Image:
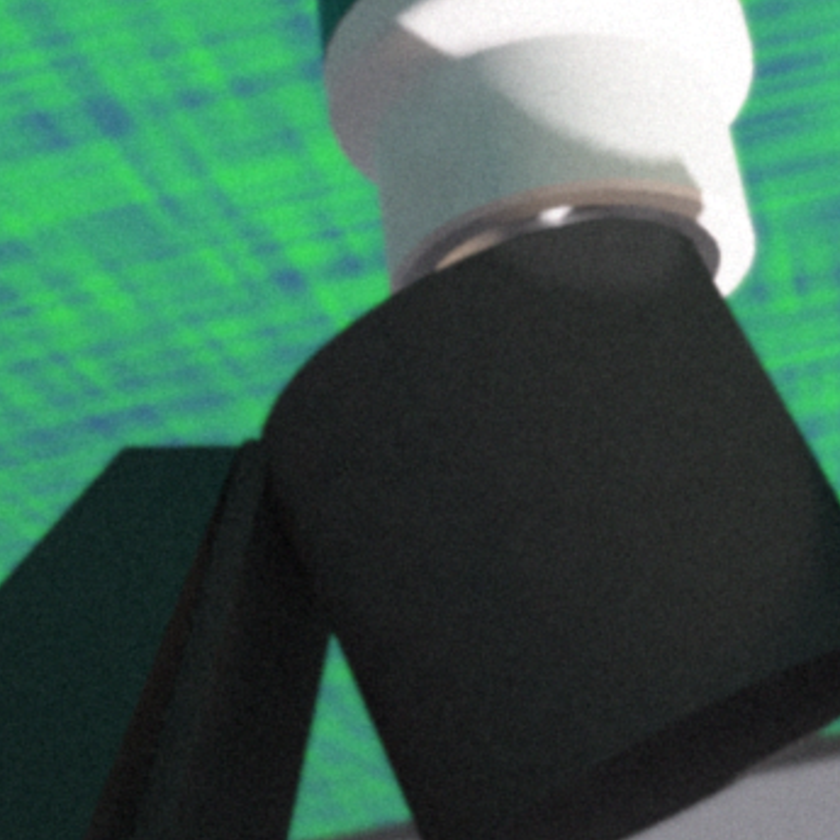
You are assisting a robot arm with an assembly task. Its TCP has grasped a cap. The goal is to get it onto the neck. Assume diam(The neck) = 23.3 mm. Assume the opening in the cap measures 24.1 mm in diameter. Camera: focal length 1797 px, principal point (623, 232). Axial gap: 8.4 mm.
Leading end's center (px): (484, 360)
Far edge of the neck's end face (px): (582, 358)
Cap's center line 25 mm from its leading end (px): (684, 761)
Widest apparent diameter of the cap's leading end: 485 px
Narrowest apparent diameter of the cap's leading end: 186 px
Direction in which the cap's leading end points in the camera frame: [-0.44, -0.80, 0.41]
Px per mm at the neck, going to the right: 15.7
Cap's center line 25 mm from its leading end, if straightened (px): (547, 802)
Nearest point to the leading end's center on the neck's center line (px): (595, 401)
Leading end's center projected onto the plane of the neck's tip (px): (466, 234)
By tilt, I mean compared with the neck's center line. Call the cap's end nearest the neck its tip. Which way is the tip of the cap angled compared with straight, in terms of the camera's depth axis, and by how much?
Toward the camera, 3°
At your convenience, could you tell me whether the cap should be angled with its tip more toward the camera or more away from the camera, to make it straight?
Away
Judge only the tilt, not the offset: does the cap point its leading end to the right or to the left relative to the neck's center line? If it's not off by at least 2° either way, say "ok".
Left
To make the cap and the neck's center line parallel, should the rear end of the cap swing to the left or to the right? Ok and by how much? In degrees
Left, 17°
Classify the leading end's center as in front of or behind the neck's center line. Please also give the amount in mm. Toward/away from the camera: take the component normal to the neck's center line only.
In front, 8 mm
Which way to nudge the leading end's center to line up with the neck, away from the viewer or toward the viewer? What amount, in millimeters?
Away, 8 mm
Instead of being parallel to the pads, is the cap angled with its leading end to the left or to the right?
Left
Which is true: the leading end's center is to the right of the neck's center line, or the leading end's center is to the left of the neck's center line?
Left
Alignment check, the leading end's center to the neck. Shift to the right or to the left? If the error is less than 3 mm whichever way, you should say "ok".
Right
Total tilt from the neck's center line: 17°
